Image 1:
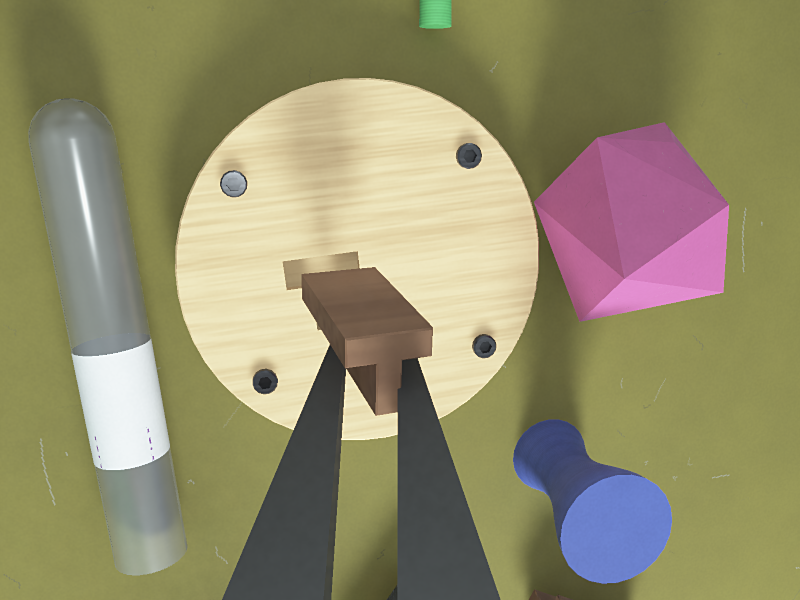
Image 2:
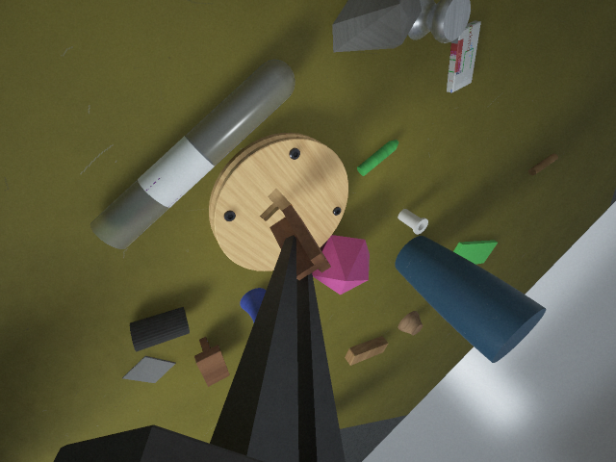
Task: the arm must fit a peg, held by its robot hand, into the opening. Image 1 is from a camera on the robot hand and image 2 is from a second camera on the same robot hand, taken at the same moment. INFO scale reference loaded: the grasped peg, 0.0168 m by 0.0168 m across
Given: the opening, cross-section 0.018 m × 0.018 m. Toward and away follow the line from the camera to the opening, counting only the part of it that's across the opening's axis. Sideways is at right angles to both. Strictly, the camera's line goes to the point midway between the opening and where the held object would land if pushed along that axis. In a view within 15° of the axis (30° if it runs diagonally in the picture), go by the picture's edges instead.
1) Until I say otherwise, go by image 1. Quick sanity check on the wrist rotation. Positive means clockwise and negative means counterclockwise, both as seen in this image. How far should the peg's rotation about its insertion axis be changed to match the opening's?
-5°

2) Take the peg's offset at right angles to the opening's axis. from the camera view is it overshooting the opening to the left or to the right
to the right

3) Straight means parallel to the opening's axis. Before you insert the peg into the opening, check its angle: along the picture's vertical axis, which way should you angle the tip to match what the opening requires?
Down

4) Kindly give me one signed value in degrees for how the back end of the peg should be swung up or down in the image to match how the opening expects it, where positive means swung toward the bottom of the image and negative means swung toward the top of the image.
-9°

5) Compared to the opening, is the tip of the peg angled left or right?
Left.

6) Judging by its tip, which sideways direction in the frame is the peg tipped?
Left

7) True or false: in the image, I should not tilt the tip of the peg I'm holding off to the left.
True
